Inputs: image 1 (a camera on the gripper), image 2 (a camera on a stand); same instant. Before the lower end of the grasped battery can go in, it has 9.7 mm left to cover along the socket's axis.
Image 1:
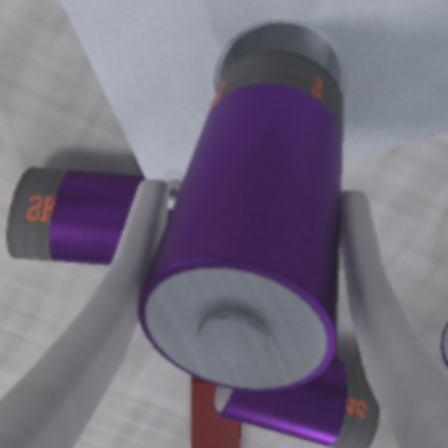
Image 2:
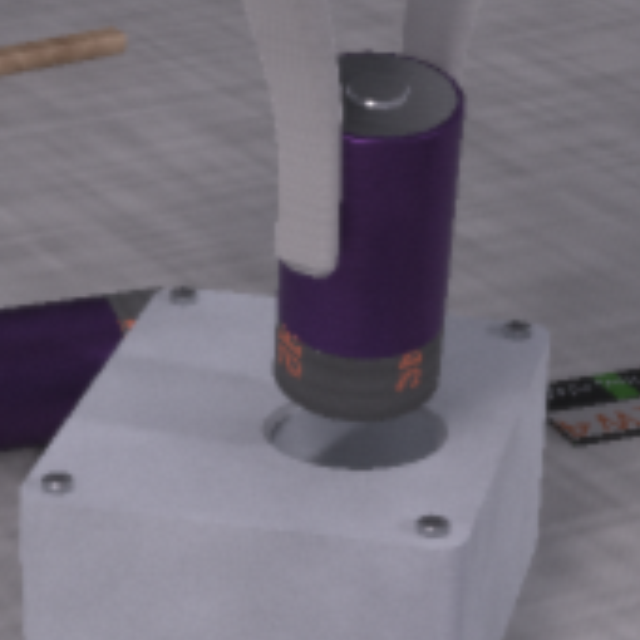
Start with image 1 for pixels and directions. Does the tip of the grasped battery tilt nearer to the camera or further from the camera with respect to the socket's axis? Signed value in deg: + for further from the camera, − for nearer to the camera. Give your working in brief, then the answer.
Tip at (279, 104)
50 mm back along its center line: (234, 332)
If it were straight, that would be at (296, 299)
The difference has a component of 35.2 px further from the camera
At about 6.14 px/mm, that's 35.2 / 6.14 = 5.7 mm
Its tail end leans asin(5.7 / 50) = 7° that way, so its tip points nearer to the camera
So: -7
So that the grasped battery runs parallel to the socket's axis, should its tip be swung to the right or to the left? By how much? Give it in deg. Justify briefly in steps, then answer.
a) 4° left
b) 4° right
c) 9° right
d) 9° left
Tip at (279, 104)
50 mm back along its center line: (234, 332)
If it were straight, that would be at (296, 299)
The difference has a component of 66.2 px to the left
At about 8.03 px/mm, that's 66.2 / 8.03 = 8.2 mm
Its tail end leans asin(8.2 / 50) = 9° that way, so its tip points to the right
So: d
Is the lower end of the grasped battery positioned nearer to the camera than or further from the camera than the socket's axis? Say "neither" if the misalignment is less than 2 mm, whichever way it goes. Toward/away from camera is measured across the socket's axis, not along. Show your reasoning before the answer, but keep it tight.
Image 1: tip at (279, 104), socket at (280, 82)
Image 2: tip at (356, 375), socket at (355, 430)
Let g be the gap along the axis, d the offset away from image 1's camera, and s the offset to the right in image 1
s ≈ -0.6 mm
In image 1 it looks 4.4 mm out along the axis: 0.44 g + 0.9 d = 4.4
In image 2 it looks 8.6 mm out along the axis: 0.91 g - 0.17 d + 0.38 s = 8.6
Solving: g = 9.7 mm, d = 0.1 mm
So: neither
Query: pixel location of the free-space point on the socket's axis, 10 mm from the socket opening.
(282, 103)
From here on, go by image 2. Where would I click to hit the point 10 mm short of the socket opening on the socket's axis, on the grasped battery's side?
(356, 371)
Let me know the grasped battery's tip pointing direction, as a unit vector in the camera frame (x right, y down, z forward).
[-0.03, 0.75, 0.66]
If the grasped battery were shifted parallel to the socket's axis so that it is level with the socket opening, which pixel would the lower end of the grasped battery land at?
(354, 431)
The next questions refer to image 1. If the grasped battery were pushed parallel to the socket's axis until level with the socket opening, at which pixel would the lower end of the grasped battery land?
(277, 83)
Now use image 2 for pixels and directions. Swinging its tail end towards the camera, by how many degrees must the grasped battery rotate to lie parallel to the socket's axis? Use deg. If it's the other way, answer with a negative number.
-11
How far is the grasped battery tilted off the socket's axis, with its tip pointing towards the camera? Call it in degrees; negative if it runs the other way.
-11
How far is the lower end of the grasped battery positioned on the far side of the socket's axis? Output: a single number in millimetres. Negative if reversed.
-0.6
